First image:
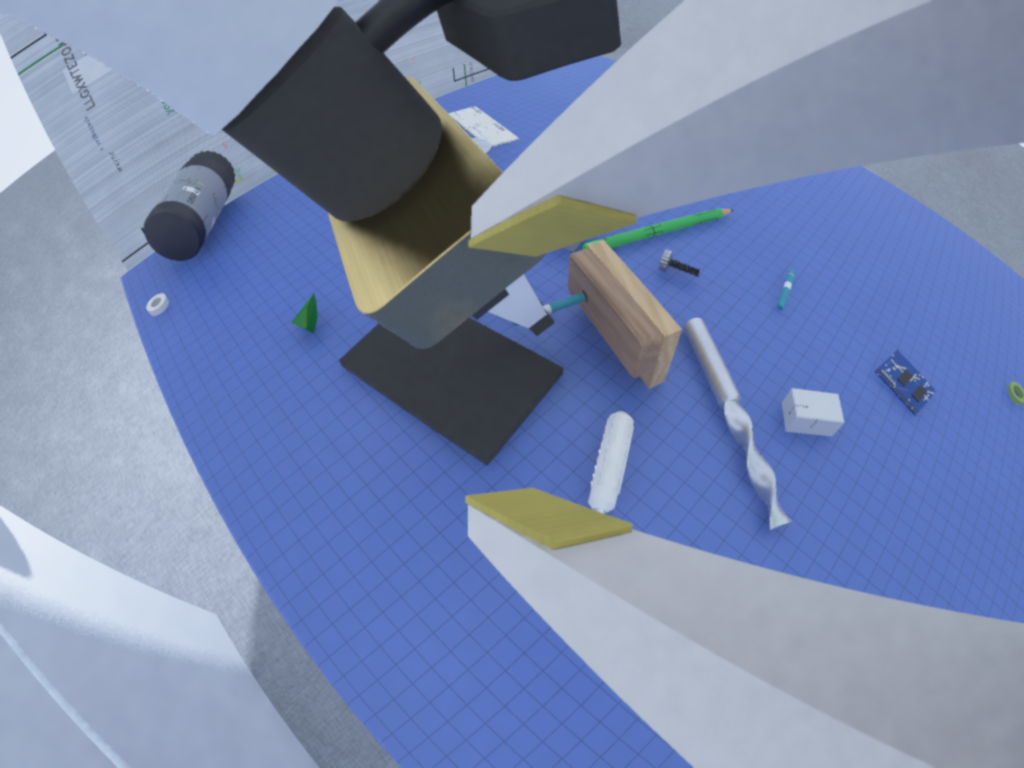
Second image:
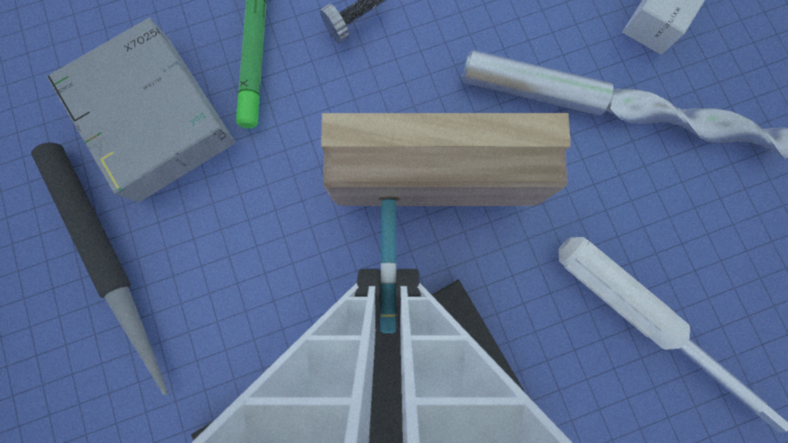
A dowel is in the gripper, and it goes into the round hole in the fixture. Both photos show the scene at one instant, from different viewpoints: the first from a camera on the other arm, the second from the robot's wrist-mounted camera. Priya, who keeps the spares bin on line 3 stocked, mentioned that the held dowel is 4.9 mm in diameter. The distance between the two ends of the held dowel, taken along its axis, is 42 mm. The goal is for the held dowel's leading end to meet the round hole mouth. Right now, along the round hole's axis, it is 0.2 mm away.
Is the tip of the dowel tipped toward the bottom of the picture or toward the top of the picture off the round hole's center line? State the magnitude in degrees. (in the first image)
0°
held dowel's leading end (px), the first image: [583, 296]
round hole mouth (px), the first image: [584, 296]
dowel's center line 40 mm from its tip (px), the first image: [516, 320]
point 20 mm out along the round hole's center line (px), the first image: [551, 308]
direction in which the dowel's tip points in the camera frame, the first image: [0.91, -0.36, 0.21]
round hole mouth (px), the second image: [389, 199]
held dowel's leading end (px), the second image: [388, 199]
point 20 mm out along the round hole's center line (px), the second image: [389, 260]
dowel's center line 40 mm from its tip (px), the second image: [388, 325]
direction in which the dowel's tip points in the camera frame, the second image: [0.00, -0.98, 0.17]
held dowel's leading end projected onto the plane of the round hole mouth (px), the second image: [388, 199]
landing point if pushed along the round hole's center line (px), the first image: [584, 296]
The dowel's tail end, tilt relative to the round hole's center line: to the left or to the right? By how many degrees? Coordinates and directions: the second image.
0°
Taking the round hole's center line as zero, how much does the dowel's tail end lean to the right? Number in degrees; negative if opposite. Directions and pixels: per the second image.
0
